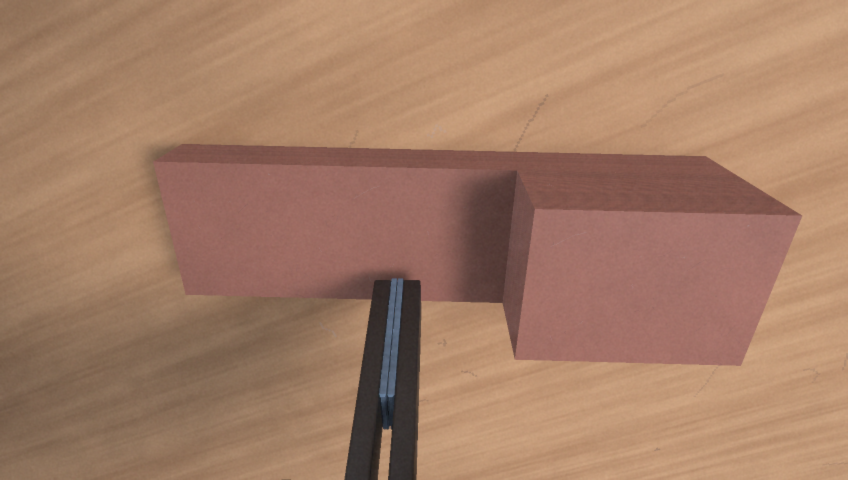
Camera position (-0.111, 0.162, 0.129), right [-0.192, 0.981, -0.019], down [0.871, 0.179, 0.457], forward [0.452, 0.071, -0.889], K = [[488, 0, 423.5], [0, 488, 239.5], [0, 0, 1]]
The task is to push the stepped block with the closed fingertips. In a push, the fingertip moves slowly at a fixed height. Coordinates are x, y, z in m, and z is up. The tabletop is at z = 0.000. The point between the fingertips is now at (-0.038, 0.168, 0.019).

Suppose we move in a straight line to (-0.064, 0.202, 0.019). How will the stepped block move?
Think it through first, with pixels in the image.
The push goes from (398, 294) to (551, 231).
In the image, it goes mostly right.
The center of mass is at (502, 240). Projected to the push's height, it's at (504, 248).
The push's line passes through the center of mass.
Pushing right, through the center of mass, slides it with almost no turn.
Answer: It slides along with almost no turn.

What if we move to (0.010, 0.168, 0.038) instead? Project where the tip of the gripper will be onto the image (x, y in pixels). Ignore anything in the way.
(365, 473)

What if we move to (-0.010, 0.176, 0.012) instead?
(411, 362)
